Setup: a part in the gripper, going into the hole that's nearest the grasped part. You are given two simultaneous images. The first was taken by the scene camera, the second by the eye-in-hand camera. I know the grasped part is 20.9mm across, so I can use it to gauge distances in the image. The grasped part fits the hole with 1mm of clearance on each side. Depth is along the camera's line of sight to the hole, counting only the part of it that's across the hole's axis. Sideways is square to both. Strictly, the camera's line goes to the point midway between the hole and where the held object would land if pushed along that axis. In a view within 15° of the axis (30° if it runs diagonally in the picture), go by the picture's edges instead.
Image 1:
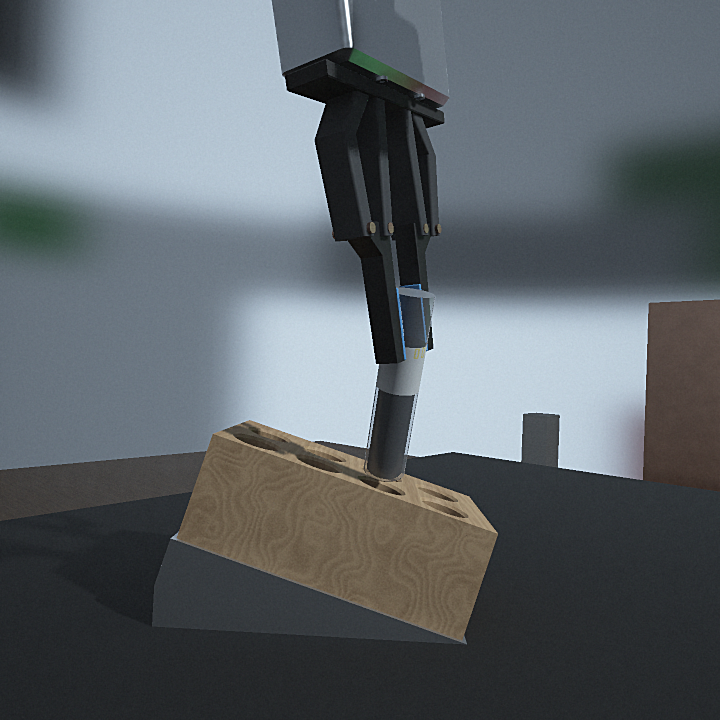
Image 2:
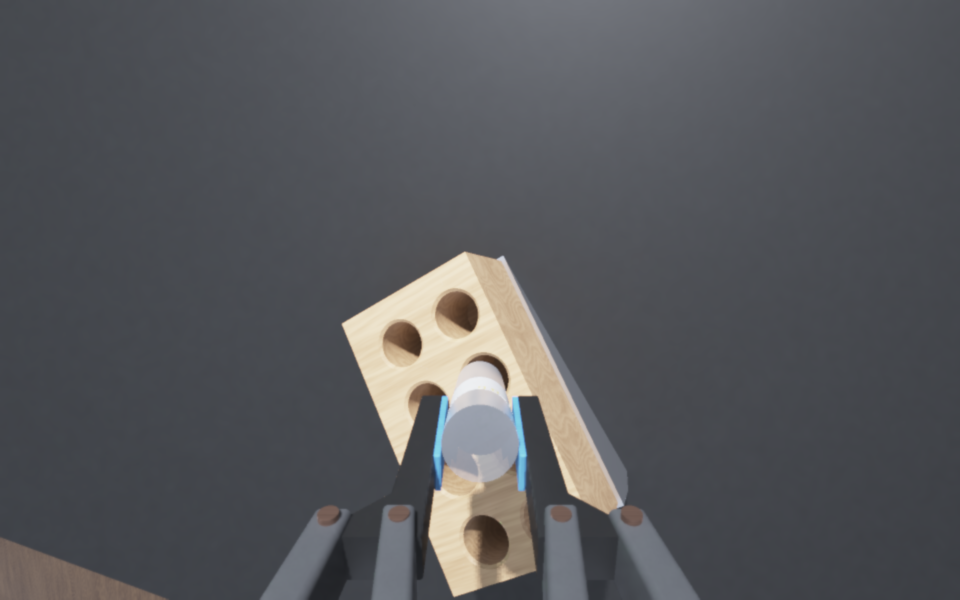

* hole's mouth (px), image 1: (381, 485)
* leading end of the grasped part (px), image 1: (383, 472)
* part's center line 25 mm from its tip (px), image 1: (390, 427)
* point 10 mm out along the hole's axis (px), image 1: (387, 466)
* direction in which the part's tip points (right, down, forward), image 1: [-0.13, 0.94, 0.30]
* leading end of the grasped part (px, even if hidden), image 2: (479, 384)
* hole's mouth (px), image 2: (484, 379)
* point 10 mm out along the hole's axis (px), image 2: (476, 382)
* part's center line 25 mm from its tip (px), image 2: (479, 394)
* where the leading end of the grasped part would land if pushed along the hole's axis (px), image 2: (485, 382)
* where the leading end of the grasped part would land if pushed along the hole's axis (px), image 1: (379, 484)
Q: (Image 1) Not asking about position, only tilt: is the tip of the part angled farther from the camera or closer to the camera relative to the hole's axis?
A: farther
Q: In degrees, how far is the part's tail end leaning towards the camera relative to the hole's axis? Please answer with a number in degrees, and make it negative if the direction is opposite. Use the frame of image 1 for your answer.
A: 20
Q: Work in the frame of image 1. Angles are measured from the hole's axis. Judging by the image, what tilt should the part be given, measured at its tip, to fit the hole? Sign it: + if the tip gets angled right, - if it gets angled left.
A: -8°
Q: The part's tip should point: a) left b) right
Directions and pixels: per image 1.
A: a
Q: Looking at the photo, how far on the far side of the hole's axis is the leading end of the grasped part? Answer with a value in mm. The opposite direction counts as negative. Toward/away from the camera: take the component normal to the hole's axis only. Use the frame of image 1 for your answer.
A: 0.1
